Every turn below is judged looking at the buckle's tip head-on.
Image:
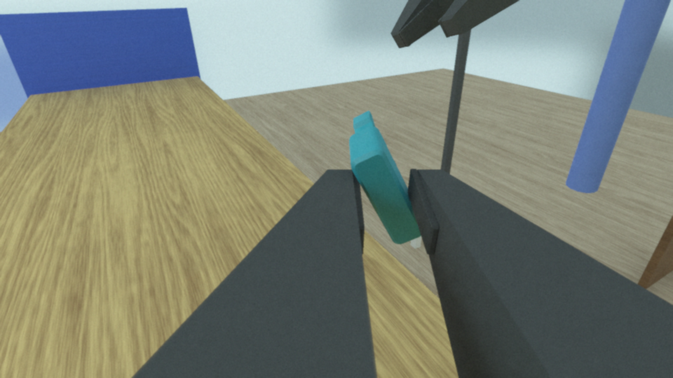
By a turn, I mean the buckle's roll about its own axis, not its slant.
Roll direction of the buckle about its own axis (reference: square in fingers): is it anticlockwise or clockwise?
Clockwise

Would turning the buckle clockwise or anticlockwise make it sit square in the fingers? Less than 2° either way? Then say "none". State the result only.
Anticlockwise
